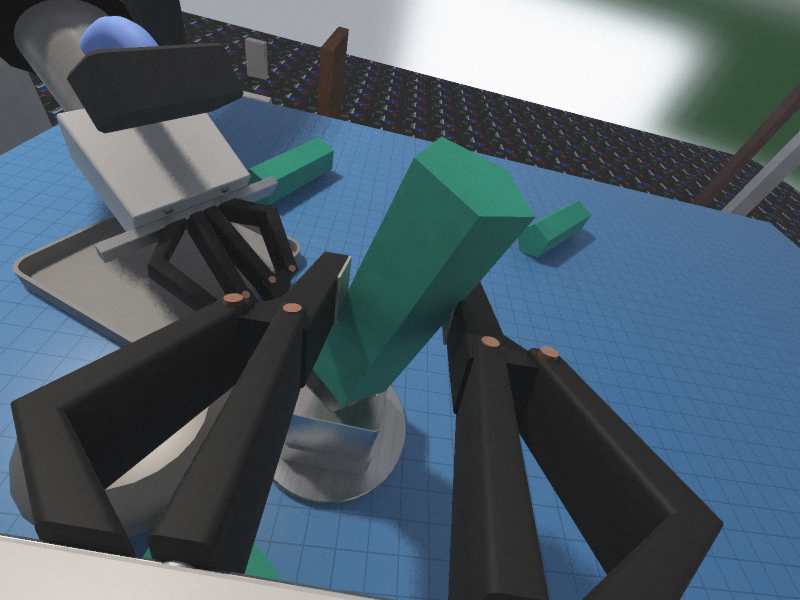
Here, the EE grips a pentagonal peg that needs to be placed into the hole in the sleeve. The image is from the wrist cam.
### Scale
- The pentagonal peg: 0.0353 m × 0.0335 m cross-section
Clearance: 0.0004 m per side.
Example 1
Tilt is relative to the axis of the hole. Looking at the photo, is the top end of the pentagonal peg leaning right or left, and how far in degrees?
Right, 11.7°
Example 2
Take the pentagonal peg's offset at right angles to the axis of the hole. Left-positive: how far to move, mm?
3.6 mm
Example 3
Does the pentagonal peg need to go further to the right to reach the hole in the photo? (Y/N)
N
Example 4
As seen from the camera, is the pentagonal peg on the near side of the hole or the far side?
near
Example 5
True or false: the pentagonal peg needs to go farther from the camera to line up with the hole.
True
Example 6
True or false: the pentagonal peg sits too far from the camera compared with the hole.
False
